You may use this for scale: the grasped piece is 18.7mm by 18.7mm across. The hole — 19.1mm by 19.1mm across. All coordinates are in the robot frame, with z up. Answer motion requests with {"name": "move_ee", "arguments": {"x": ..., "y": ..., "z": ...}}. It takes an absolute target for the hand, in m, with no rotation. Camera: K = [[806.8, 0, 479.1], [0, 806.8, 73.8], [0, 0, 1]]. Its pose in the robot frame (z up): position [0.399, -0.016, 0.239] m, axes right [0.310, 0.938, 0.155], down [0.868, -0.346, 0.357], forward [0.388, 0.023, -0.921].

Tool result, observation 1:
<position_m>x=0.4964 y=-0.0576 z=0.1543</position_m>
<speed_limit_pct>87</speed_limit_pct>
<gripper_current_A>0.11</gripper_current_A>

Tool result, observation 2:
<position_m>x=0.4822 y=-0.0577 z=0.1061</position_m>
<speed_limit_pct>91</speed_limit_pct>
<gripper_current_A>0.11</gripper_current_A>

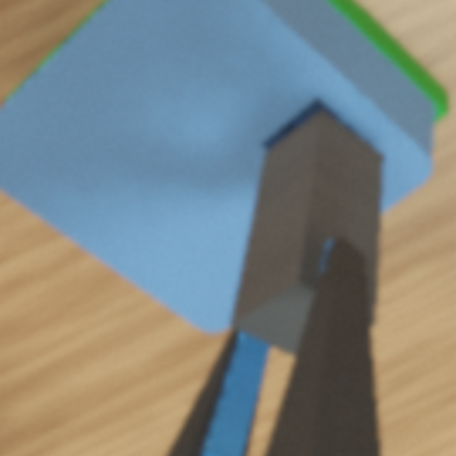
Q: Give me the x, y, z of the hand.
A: x=0.4822 y=-0.0577 z=0.1061

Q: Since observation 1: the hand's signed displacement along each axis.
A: x=-0.0142 y=-0.0001 z=-0.0482

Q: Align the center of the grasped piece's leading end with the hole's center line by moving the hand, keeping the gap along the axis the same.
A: {"name": "move_ee", "arguments": {"x": 0.4828, "y": -0.0601, "z": 0.1057}}
